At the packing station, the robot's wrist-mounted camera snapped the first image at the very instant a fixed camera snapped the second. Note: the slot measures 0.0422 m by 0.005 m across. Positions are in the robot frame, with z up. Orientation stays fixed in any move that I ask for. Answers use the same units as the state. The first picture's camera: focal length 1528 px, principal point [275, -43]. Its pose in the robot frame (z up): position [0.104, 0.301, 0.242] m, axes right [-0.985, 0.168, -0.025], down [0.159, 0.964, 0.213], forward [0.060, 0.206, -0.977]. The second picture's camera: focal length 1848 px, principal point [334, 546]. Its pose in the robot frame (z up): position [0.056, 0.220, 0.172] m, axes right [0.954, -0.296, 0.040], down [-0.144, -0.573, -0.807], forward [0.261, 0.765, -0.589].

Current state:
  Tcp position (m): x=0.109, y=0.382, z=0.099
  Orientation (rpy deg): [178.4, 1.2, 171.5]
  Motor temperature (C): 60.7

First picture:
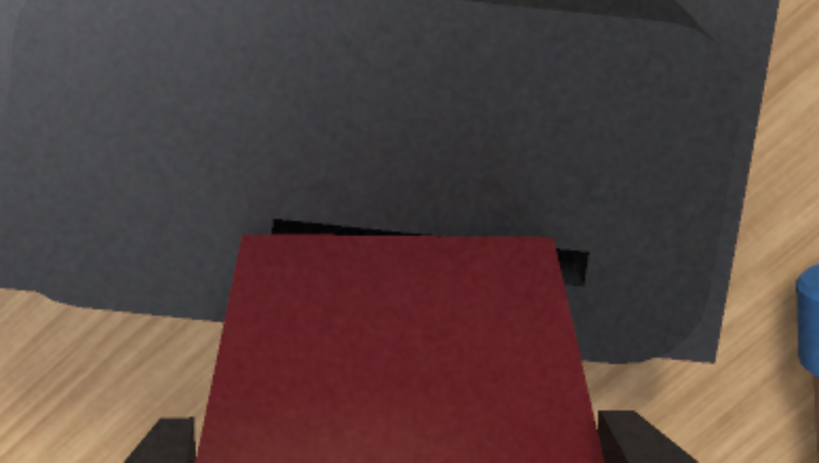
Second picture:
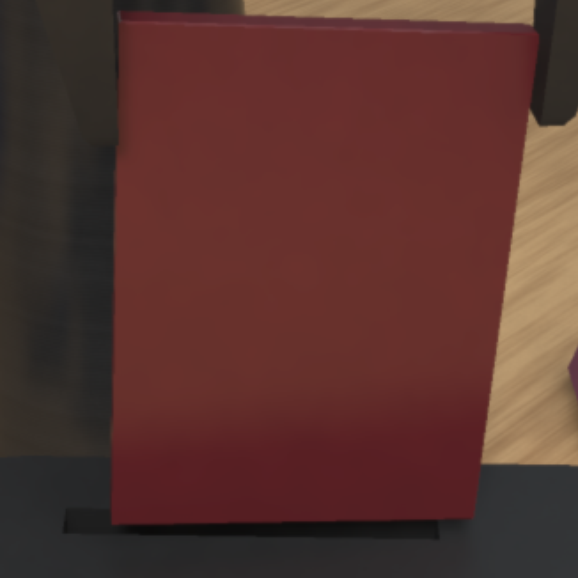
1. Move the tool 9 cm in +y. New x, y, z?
x=0.109, y=0.472, z=0.099

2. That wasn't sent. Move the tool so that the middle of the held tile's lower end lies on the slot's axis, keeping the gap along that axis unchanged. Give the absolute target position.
x=0.105, y=0.384, z=0.099
